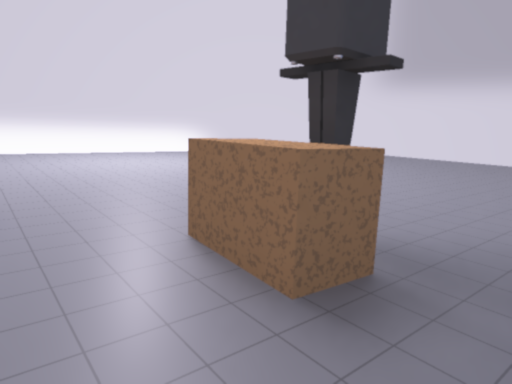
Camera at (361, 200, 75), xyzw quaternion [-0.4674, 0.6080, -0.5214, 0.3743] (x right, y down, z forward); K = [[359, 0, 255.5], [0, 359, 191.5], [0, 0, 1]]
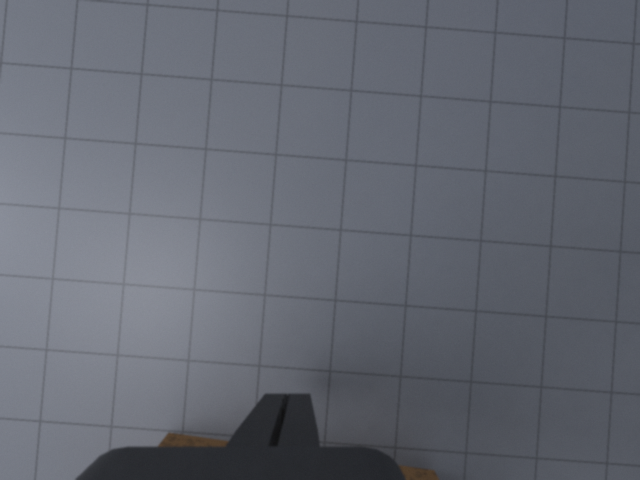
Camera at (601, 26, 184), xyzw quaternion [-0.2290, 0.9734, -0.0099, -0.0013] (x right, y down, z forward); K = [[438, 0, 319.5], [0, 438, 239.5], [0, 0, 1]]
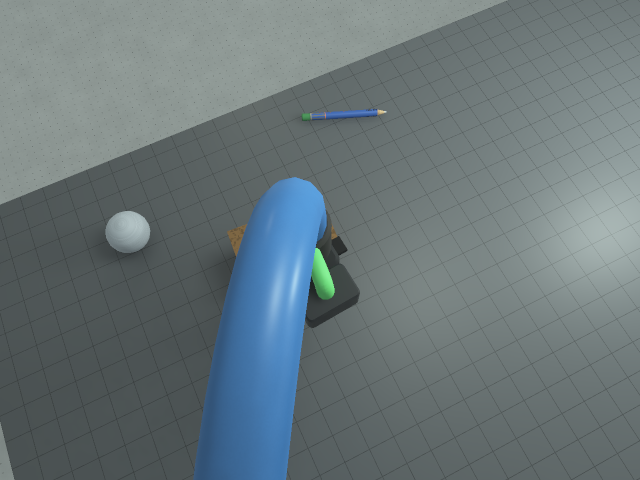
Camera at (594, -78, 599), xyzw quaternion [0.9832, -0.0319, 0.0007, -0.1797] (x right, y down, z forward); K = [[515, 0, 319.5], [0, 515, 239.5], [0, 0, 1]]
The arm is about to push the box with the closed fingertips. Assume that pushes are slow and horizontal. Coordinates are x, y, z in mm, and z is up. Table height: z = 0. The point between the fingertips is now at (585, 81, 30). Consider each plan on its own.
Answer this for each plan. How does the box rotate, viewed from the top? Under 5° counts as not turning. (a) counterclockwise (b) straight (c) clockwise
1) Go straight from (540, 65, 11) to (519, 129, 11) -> c
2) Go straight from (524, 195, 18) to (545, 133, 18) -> a
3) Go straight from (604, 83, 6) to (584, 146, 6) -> a
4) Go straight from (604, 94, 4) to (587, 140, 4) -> a
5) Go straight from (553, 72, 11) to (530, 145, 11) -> c
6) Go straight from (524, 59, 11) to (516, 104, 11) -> c
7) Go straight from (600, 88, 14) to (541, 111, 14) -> c
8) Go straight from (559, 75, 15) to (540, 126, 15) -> c
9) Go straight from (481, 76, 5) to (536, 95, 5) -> a
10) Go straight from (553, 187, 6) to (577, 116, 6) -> c
